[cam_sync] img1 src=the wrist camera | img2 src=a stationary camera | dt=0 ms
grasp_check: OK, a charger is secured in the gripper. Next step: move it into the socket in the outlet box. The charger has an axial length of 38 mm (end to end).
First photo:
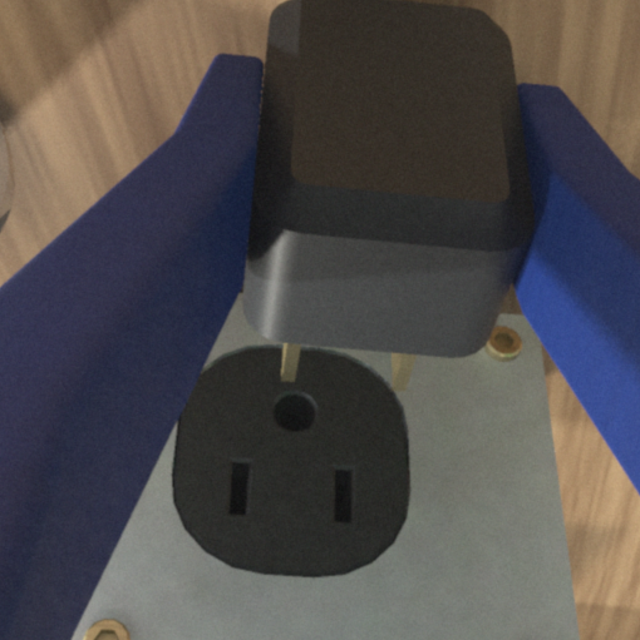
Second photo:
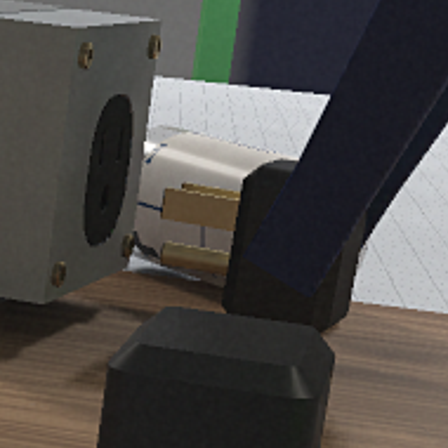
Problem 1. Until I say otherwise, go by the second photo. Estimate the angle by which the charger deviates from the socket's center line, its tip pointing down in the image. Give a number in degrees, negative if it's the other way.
-1
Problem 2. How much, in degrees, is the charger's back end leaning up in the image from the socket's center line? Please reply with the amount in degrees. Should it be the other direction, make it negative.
-1
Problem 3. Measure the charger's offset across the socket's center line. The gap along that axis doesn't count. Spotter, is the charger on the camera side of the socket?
Yes
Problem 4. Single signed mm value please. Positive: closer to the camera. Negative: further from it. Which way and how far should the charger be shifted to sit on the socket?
-3.2
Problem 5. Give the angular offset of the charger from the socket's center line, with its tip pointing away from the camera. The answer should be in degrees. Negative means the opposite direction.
0
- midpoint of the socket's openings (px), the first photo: (292, 452)
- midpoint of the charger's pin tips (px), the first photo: (344, 329)
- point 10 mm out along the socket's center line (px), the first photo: (300, 411)
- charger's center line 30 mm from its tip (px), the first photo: (383, 152)
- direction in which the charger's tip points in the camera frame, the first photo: [-0.10, 0.65, 0.75]
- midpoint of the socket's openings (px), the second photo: (108, 170)
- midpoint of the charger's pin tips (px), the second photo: (167, 224)
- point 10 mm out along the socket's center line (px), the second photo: (154, 177)
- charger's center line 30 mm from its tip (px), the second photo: (309, 250)
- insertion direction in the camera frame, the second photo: [-0.91, -0.21, 0.36]
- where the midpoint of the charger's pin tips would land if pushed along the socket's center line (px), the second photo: (97, 213)
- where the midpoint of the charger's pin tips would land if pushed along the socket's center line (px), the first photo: (329, 395)
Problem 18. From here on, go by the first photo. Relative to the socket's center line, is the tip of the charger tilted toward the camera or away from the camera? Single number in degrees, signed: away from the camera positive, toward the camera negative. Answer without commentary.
-1
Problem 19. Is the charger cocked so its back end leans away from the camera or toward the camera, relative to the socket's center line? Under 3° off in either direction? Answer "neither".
neither
